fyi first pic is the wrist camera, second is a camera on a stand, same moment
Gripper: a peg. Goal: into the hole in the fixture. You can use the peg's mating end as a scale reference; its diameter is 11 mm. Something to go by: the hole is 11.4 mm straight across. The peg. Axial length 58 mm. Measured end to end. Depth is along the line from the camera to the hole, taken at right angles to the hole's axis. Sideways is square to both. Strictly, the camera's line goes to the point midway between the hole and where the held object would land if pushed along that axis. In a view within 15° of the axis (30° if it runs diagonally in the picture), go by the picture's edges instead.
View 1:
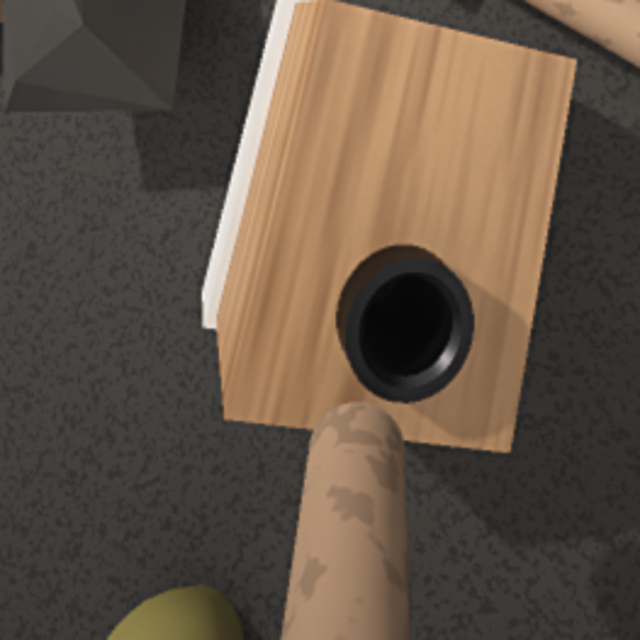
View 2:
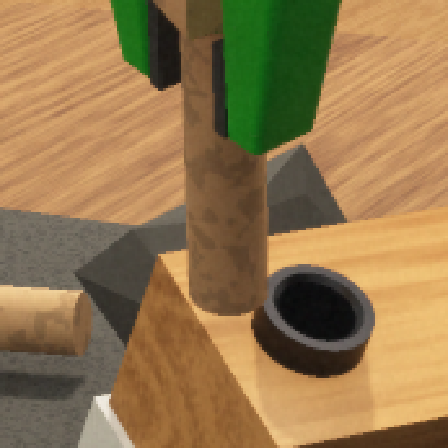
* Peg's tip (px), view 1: x=357, y=450
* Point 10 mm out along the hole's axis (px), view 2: x=338, y=257
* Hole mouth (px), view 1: x=411, y=329
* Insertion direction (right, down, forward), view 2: [-0.35, 0.60, 0.72]
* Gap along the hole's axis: 2 mm
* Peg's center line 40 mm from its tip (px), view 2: x=222, y=52
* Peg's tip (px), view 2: x=228, y=291

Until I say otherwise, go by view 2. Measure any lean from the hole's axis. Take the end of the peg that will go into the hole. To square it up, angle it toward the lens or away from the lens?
Away from the lens

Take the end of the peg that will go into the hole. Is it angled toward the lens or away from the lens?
Toward the lens
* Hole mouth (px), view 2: x=319, y=307
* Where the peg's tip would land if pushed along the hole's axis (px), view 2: x=225, y=299

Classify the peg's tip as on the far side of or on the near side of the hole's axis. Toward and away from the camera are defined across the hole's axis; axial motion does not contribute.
Near side

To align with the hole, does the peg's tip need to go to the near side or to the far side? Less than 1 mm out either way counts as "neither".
Far side
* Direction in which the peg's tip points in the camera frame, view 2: [-0.08, 0.70, 0.71]
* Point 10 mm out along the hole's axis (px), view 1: x=436, y=365
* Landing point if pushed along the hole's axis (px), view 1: x=354, y=442
